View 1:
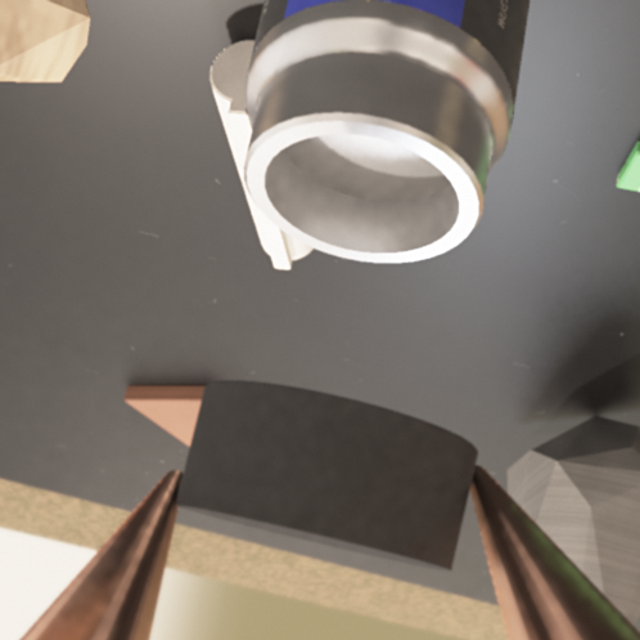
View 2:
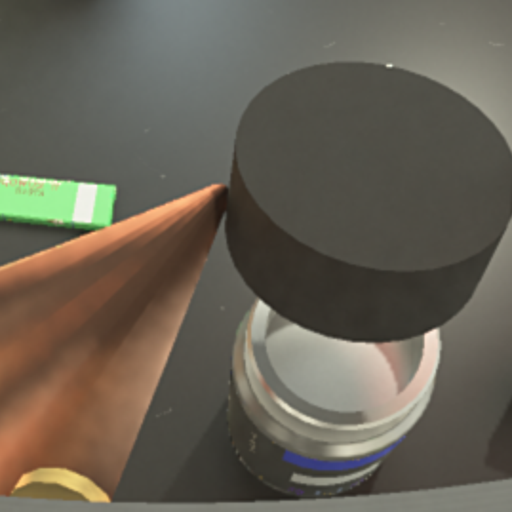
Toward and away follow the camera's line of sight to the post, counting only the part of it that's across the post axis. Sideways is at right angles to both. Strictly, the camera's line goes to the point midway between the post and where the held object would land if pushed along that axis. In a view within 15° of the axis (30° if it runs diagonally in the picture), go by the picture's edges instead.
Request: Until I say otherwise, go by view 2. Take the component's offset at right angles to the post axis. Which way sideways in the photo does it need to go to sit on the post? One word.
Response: right
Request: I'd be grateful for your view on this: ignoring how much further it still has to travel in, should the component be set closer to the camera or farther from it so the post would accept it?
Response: closer
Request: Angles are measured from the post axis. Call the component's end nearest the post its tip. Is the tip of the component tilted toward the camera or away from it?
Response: toward
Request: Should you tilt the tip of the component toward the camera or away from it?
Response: away
